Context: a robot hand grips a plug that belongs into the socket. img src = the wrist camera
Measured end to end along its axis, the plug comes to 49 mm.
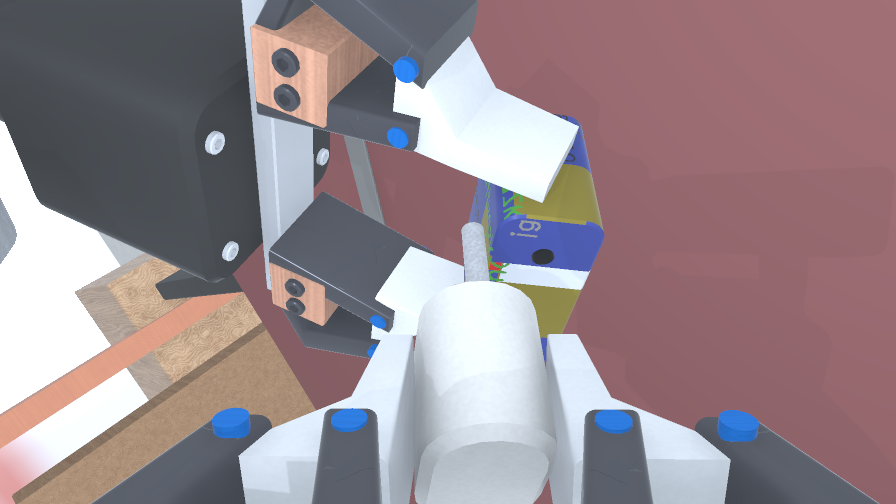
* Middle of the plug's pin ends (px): (465, 262)
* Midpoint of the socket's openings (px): (532, 286)
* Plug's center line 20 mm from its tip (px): (472, 339)
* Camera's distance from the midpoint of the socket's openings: 14.5 cm
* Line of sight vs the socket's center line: 50°
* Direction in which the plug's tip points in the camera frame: [-0.04, -0.72, 0.70]
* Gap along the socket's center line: 0.5 mm
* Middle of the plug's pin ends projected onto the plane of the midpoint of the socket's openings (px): (465, 260)
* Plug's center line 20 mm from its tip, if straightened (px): (466, 341)

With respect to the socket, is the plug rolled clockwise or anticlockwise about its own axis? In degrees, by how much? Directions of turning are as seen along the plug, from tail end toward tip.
Anticlockwise, 1°

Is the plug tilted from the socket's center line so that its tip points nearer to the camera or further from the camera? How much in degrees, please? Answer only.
Further, 1°

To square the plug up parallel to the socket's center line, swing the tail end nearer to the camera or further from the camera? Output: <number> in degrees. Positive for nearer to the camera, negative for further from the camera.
-1

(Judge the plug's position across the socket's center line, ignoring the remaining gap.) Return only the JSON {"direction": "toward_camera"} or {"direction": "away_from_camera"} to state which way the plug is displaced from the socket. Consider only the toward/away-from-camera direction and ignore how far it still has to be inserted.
{"direction": "toward_camera"}

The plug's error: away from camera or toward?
Toward the camera.

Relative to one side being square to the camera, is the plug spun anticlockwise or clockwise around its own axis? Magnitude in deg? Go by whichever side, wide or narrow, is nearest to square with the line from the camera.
Clockwise, 11°

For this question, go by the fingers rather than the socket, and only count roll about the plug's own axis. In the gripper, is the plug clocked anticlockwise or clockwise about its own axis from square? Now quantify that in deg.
Clockwise, 9°

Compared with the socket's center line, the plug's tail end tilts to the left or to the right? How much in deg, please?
Right, 3°

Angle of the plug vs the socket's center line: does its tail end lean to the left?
No
